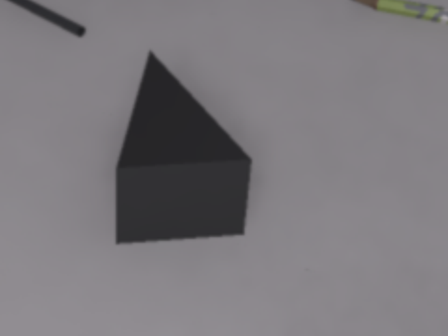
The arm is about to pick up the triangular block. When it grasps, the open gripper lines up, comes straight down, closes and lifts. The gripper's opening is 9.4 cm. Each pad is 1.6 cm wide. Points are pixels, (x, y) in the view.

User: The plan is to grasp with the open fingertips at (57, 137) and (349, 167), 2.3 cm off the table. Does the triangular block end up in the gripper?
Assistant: Yes
